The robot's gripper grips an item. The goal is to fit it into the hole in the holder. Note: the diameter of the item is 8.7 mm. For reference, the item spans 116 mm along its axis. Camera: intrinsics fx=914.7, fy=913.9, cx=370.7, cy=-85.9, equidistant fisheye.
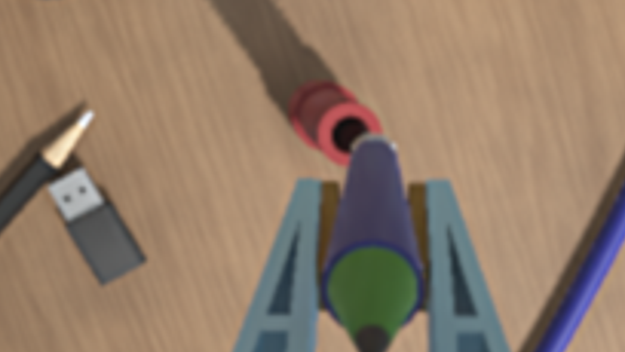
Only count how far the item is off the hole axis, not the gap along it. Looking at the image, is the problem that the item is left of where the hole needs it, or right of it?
It's left of it.

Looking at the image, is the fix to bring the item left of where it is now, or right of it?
The fix is to bring it right.

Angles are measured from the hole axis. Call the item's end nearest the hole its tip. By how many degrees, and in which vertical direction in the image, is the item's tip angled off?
2° down

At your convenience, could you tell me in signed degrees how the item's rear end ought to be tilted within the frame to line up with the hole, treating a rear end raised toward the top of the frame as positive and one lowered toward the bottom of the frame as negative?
-2°

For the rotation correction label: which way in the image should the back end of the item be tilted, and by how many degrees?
Right, 11°

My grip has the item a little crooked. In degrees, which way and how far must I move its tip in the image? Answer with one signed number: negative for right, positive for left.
11°

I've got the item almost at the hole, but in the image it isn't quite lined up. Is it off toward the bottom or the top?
top

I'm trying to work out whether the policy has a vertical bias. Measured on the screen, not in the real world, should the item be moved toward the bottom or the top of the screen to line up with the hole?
Bottom

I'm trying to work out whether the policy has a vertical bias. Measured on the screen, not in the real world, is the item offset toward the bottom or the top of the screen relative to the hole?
Top
